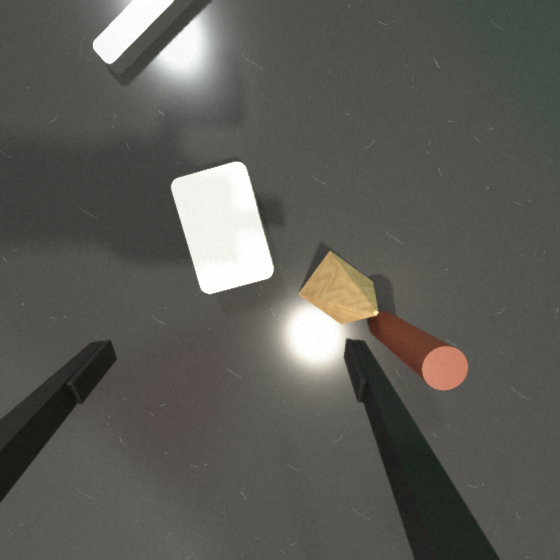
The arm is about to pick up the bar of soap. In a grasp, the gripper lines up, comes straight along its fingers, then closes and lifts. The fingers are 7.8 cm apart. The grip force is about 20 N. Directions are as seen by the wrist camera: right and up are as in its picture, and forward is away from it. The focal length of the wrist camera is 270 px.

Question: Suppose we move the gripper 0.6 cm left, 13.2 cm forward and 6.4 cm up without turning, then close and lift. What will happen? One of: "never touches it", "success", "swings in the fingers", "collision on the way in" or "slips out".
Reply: collision on the way in

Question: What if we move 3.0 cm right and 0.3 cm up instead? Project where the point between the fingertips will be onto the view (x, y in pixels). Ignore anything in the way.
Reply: (319, 338)

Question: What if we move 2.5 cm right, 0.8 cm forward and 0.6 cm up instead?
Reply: (301, 327)
